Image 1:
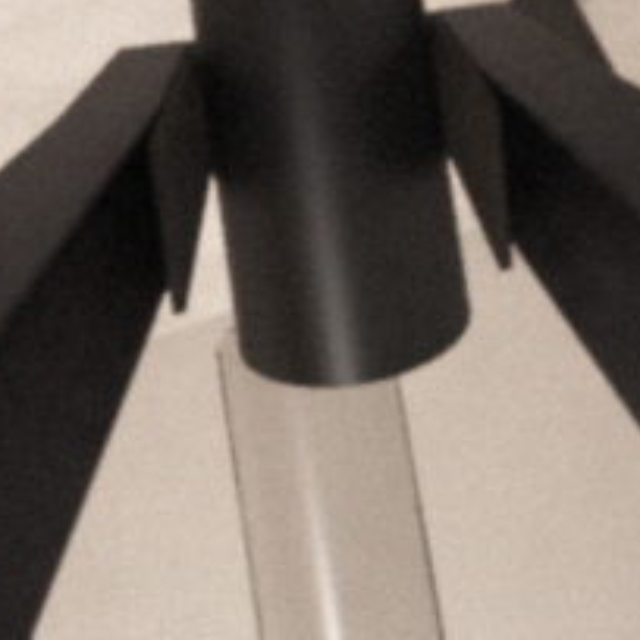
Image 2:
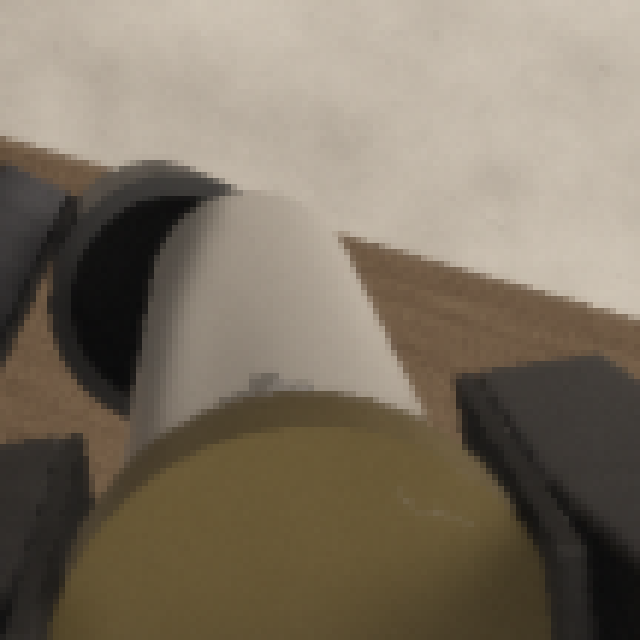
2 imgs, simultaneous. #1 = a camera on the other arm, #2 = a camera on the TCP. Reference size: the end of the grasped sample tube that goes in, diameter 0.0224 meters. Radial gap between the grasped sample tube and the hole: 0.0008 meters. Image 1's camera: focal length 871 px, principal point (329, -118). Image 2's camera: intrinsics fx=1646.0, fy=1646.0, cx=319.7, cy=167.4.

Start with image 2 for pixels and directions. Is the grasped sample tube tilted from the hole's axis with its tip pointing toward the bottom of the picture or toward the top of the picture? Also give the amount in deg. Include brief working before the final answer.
Tip at (252, 288)
50 mm back along its center line: (270, 408)
If it were straight, that would be at (317, 349)
The difference has a component of 58.2 px toward the bottom of the picture
At about 12.14 px/mm, that's 58.2 / 12.14 = 4.8 mm
Its back end leans asin(4.8 / 50) = 6° that way, so its tip points toward the top of the picture
So: up, 6°

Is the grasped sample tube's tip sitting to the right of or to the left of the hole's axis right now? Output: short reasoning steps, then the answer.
Tip at (252, 288), hole at (178, 301)
Gap along the axis ≈ 1.4 mm
Pushed straight in, it lands at (251, 286)
Its miss has a component of 73.2 px to the right
Scale that way ≈ 8.87 px/mm
Offset = 73.2 / 8.87 = 8.3 mm
So: right

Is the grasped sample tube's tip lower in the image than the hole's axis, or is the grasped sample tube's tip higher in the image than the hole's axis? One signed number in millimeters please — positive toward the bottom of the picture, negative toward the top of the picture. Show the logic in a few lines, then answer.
Tip at (252, 288), hole at (178, 301)
Gap along the axis ≈ 1.4 mm
Pushed straight in, it lands at (251, 286)
Its miss has a component of 13.4 px toward the top of the picture
Scale that way ≈ 8.86 px/mm
Offset = 13.4 / 8.86 = 1.5 mm
So: -1.5

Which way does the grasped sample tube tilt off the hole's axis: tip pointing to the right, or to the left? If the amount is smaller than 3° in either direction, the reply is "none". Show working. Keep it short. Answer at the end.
Tip at (252, 288)
50 mm back along its center line: (270, 408)
If it were straight, that would be at (317, 349)
The difference has a component of 46.8 px to the left
At about 12.09 px/mm, that's 46.8 / 12.09 = 3.9 mm
Its back end leans asin(3.9 / 50) = 4° that way, so its tip points to the right
So: right

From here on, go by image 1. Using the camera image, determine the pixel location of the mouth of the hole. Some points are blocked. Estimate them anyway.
(354, 322)

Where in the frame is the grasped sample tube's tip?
(301, 324)

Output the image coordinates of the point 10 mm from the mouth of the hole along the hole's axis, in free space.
(366, 404)

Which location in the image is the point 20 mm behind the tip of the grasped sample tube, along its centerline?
(328, 492)

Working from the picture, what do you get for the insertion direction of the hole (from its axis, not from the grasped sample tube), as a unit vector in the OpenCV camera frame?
[-0.15, -0.99, 0.03]

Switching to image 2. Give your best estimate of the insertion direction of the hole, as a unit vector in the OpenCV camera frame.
[-0.15, -0.03, 0.99]

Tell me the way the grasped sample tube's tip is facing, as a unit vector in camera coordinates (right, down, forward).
[-0.07, -0.12, 0.99]

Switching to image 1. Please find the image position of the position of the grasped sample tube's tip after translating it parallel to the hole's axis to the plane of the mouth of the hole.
(299, 313)
